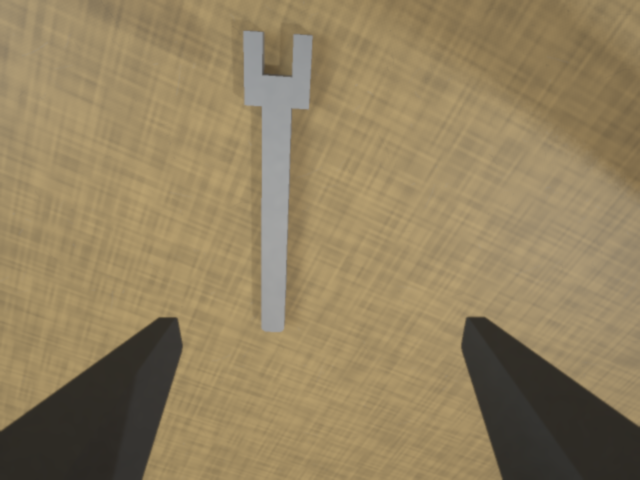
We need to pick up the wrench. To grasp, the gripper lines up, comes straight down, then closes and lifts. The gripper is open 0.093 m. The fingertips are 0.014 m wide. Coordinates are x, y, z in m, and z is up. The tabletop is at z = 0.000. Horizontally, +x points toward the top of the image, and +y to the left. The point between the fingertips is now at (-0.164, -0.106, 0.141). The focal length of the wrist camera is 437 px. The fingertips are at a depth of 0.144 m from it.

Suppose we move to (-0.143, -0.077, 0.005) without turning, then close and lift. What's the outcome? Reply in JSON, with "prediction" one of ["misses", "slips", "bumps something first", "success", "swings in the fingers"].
{"prediction": "success"}

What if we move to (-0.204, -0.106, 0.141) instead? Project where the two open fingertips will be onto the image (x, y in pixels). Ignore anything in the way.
(196, 417) and (447, 417)

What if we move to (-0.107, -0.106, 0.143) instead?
(147, 165) and (497, 164)

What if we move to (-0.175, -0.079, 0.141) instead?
(106, 356) and (379, 356)

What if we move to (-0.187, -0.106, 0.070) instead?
(228, 276) and (415, 276)

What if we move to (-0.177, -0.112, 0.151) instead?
(195, 383) and (485, 383)

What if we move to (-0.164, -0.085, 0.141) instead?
(118, 331) and (401, 331)
